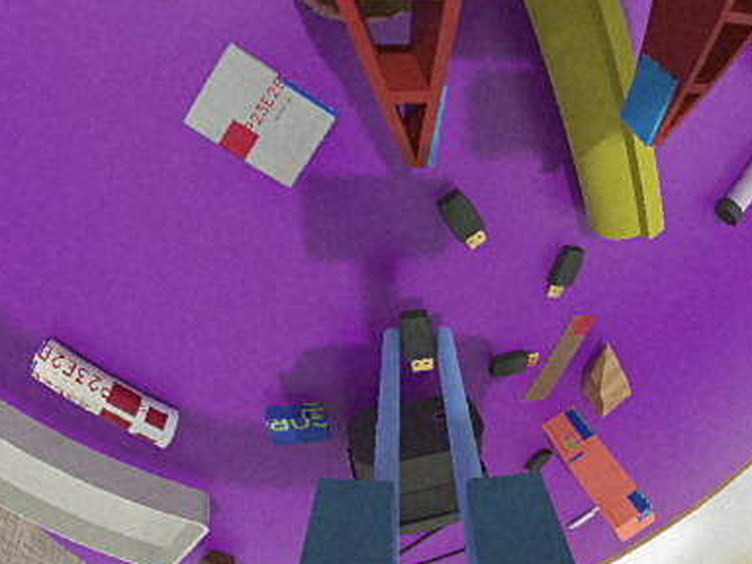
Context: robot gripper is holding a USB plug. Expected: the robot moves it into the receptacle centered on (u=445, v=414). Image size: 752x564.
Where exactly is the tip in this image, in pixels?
(423, 368)
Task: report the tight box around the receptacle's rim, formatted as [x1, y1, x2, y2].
[434, 410, 455, 419]
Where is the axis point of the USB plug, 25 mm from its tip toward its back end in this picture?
(413, 316)
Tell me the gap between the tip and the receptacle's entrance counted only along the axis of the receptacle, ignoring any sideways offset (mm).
28 mm
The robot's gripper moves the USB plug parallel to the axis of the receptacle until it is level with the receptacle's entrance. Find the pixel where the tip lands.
(424, 411)
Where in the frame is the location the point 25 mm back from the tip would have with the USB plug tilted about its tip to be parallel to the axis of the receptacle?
(421, 320)
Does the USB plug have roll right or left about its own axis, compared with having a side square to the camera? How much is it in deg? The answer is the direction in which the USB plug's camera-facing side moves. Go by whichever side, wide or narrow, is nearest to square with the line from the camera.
Hard to tell from this view: probably between 20 degrees left and 11 degrees right. A closer look or another angle would help.
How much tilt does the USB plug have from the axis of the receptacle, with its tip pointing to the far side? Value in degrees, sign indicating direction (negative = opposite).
-8
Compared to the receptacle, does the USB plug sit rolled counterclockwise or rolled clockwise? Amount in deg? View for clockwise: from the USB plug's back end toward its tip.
Can't tell exactly from this view: somewhere between 21 degrees clockwise and 11 degrees counterclockwise. I'd look again from closer, or from another side.
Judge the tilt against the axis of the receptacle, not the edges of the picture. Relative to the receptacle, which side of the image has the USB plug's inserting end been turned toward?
Right
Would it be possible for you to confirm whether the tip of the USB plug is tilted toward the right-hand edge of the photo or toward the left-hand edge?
It is tilted toward the right-hand edge.
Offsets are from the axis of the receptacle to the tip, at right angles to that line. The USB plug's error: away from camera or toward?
Away from the camera.
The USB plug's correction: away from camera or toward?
Toward the camera.
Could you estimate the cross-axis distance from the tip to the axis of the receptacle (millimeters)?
9 mm
